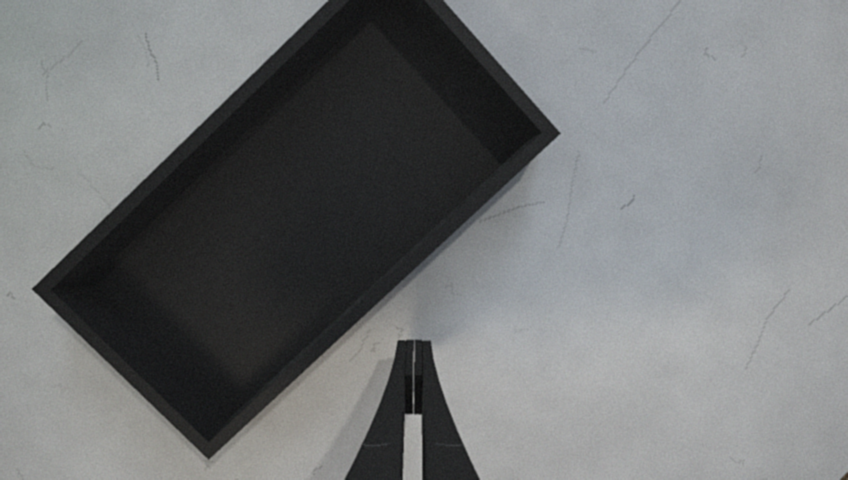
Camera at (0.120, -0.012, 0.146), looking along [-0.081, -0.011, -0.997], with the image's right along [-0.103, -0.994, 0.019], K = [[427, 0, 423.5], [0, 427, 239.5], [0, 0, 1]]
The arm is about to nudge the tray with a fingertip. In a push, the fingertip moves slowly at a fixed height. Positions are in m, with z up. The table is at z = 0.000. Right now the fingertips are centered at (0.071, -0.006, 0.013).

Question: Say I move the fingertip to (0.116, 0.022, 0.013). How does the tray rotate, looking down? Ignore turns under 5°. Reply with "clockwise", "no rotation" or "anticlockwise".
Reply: no rotation

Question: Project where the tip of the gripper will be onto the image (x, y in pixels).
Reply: (311, 228)
